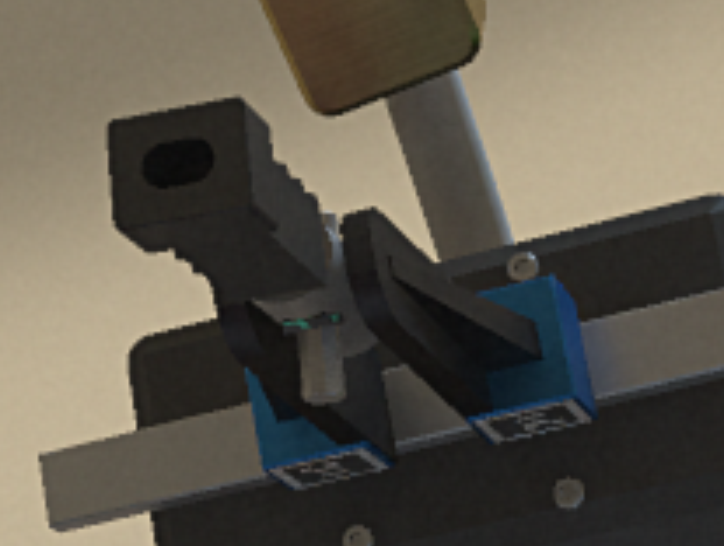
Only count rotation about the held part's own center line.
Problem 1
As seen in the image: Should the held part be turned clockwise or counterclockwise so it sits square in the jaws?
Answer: Counterclockwise
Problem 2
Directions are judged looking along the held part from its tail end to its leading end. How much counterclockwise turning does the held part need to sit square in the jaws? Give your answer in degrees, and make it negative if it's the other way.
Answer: -5
